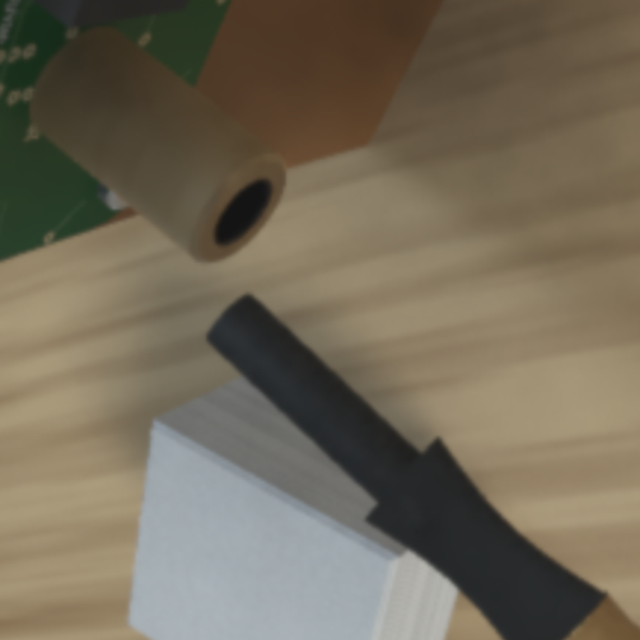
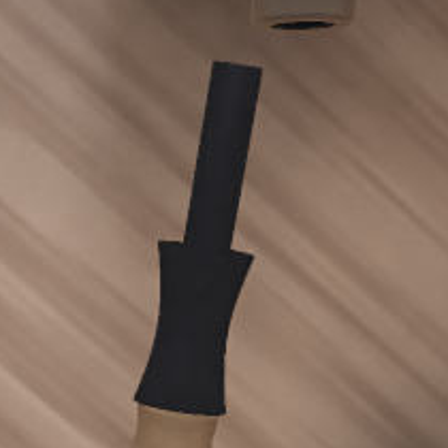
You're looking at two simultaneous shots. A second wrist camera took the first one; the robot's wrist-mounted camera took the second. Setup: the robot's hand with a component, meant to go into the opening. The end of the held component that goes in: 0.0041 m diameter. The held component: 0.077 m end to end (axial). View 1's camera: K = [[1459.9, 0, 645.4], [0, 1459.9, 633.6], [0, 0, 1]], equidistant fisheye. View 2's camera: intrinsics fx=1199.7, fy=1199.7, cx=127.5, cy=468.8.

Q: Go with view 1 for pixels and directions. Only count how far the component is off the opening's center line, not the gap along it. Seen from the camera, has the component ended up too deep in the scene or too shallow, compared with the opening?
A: Too deep
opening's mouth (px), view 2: [302, 25]
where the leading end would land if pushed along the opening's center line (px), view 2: [238, 23]
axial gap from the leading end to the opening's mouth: 3.1 mm
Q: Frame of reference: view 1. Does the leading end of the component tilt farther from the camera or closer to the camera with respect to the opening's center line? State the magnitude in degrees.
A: 11 degrees closer
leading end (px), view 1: [227, 316]
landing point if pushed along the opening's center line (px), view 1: [194, 288]
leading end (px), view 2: [238, 64]
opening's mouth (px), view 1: [243, 212]
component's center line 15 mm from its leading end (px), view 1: [401, 480]
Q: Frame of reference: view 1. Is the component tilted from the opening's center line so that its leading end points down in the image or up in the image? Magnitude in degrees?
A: 4 degrees up
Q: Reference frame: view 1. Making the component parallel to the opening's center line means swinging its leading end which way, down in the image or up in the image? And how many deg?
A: 4 degrees down
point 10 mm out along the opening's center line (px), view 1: [360, 307]
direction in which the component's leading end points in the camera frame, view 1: [-0.72, -0.68, -0.15]
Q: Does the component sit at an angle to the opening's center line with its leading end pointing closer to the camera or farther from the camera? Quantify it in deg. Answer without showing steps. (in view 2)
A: 6 degrees closer
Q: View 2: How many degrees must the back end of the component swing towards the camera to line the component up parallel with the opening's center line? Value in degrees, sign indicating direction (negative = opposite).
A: 6
